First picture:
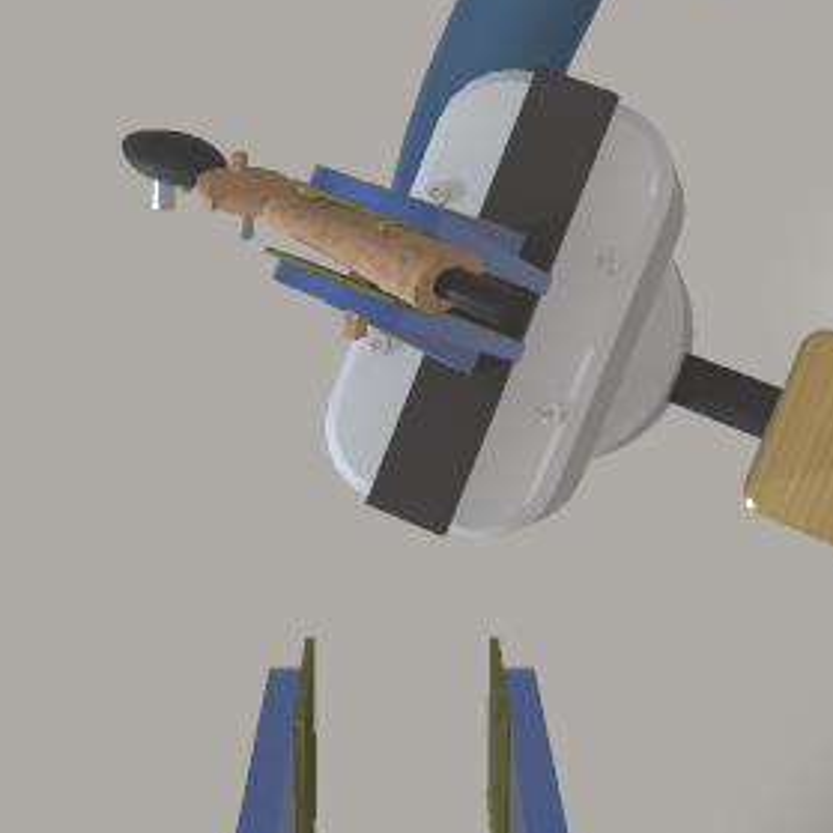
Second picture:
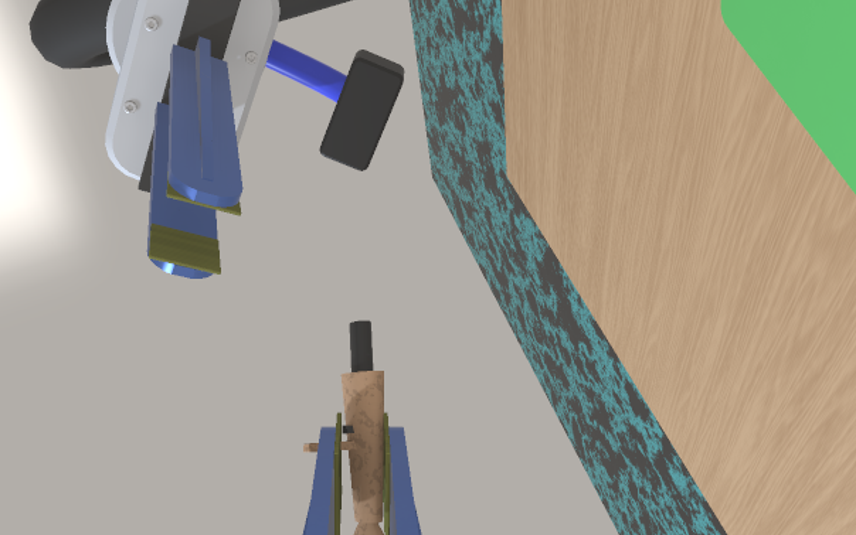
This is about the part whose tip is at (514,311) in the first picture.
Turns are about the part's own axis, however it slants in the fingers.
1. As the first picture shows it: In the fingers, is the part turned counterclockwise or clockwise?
counterclockwise
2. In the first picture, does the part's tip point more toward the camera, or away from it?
toward
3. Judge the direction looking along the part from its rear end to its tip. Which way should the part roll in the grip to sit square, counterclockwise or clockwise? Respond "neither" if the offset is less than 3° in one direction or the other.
counterclockwise
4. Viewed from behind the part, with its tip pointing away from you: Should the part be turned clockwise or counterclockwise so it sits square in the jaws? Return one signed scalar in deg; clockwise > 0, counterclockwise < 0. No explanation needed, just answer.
-27.7
